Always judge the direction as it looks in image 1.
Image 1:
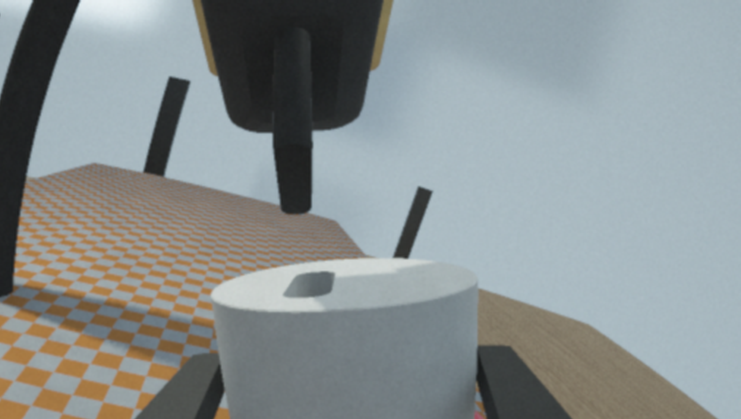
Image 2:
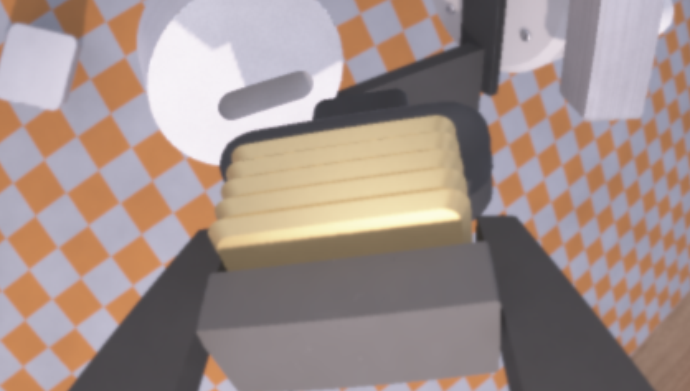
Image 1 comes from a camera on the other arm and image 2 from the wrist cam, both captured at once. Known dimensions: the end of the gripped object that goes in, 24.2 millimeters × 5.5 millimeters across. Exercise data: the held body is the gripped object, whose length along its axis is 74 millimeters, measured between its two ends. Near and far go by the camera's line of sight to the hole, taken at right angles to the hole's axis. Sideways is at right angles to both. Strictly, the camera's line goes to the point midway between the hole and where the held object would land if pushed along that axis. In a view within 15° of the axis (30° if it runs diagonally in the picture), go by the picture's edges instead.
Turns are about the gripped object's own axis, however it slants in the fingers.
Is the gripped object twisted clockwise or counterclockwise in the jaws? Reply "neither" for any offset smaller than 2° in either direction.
Clockwise
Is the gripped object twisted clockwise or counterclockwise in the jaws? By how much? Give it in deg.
7° clockwise
